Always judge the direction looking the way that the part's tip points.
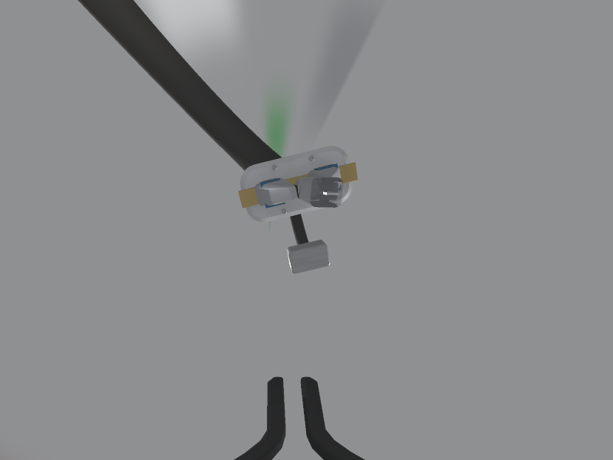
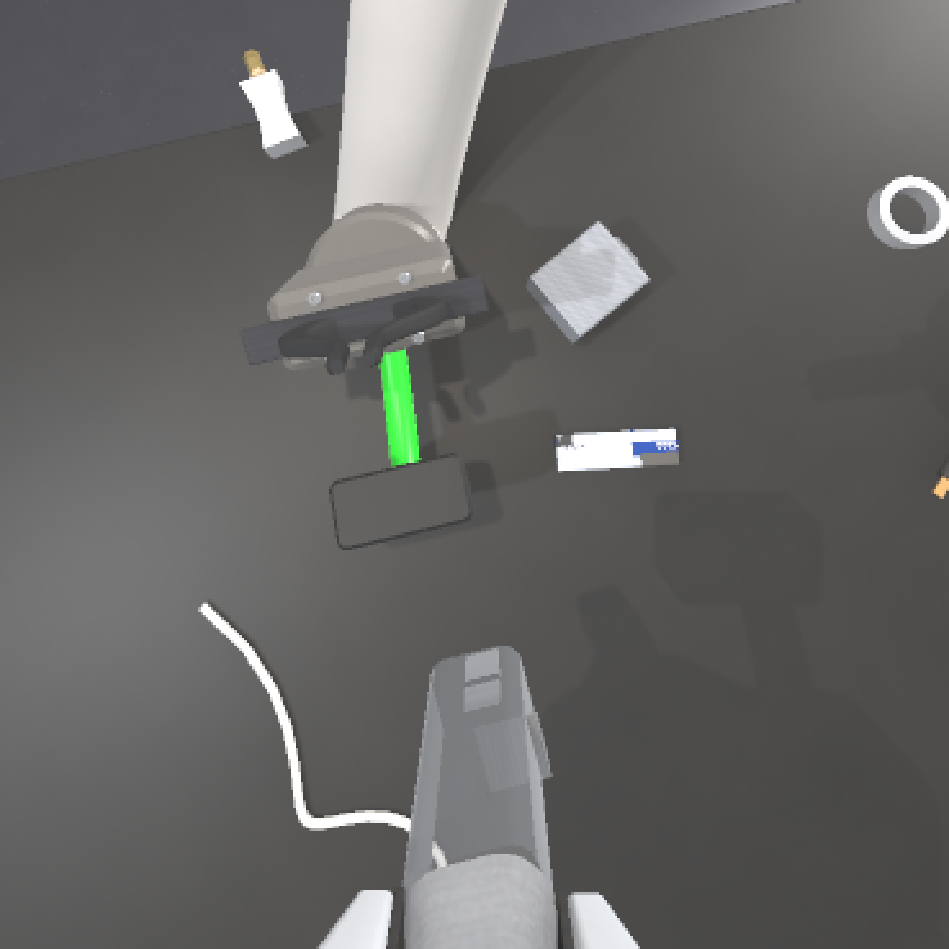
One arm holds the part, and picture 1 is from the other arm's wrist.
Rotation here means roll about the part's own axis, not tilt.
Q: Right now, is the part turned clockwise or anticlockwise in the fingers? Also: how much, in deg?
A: Anticlockwise, 15°
